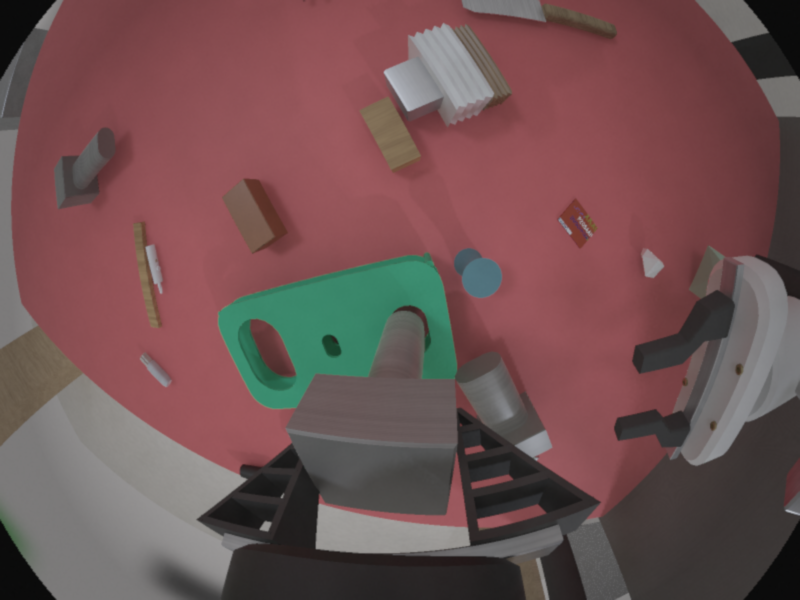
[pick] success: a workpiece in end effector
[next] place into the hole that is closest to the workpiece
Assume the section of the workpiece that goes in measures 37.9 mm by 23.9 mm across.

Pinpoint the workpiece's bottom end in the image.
(405, 337)
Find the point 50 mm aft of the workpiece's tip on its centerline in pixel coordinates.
(394, 391)
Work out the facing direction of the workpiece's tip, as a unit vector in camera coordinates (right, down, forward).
[0.12, -0.41, 0.91]
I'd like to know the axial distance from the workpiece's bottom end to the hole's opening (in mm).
8.7 mm
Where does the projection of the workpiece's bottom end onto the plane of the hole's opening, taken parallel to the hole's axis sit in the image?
(405, 331)
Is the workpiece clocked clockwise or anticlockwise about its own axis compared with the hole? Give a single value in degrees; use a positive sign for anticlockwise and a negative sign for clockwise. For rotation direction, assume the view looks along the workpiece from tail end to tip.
-10
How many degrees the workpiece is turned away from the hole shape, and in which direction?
10° clockwise
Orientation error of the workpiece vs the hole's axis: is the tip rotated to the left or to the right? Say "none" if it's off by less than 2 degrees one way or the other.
right
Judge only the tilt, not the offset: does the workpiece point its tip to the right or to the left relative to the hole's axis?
right
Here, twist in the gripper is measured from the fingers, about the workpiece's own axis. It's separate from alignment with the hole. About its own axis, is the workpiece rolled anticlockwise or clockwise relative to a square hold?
clockwise
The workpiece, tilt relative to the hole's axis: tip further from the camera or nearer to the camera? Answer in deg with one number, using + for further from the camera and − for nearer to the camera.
-4
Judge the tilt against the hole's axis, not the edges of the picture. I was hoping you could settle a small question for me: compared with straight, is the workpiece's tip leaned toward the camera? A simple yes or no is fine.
Yes
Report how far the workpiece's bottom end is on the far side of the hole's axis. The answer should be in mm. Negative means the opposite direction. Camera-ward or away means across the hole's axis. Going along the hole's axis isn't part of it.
-0.1
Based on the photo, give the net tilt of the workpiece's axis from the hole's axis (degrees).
6 degrees
